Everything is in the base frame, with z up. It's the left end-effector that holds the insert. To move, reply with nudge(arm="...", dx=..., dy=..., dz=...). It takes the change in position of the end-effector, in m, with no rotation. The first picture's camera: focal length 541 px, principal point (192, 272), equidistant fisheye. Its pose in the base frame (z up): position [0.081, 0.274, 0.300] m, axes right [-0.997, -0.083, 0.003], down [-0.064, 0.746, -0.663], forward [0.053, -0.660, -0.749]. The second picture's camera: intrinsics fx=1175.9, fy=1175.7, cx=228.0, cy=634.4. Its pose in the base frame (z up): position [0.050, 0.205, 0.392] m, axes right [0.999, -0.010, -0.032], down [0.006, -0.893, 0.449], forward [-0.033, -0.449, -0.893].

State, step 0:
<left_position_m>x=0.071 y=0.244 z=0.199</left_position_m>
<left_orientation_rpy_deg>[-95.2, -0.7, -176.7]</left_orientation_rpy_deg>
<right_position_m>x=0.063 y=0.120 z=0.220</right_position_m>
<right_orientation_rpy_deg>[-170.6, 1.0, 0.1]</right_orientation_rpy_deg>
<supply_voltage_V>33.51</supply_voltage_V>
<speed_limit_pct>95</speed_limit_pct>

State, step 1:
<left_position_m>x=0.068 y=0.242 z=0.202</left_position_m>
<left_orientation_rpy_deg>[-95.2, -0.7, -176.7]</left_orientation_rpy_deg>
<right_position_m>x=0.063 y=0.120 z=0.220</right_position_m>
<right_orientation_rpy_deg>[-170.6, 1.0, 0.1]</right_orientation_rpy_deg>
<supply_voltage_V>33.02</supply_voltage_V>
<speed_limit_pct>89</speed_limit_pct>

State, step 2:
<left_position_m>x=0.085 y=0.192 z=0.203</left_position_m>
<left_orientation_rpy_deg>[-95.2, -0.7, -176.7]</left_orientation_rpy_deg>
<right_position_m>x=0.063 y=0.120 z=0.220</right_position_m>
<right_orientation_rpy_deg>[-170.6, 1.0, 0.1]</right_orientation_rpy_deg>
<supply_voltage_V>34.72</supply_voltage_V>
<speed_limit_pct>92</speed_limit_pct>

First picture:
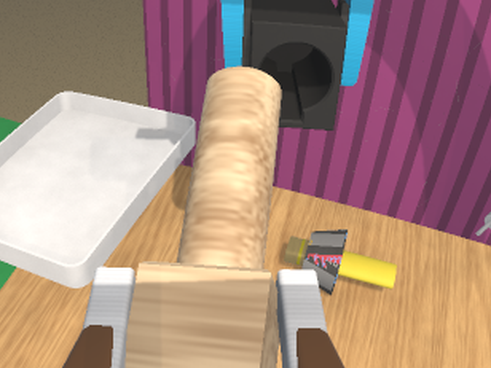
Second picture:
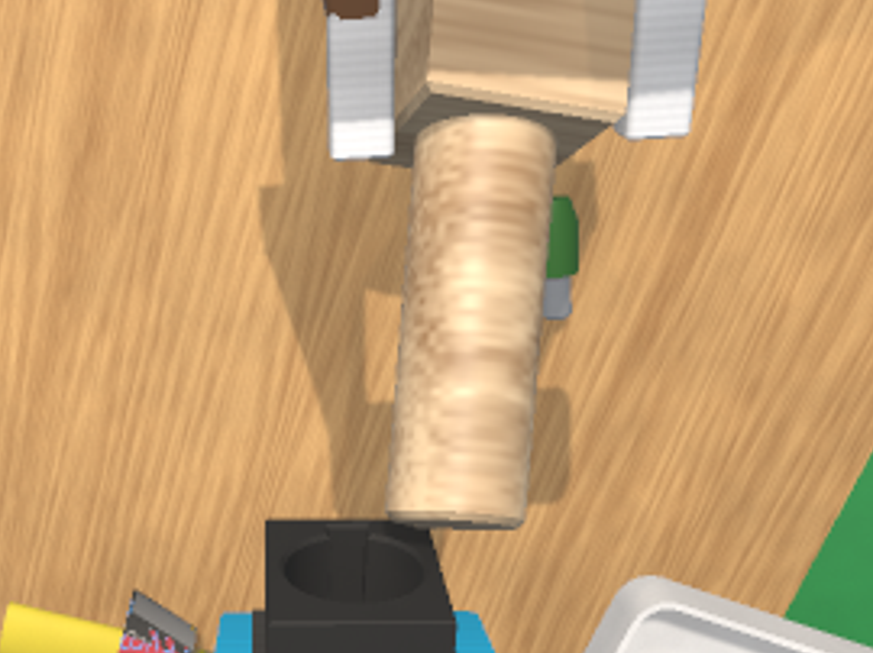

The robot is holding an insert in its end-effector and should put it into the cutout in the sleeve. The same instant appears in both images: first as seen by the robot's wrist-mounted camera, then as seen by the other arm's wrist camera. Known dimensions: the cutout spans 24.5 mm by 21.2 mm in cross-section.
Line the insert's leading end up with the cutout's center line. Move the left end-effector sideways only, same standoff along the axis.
nudge(arm="left", dx=-0.015, dy=0.000, dz=0.001)
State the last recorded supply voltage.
34.72 V
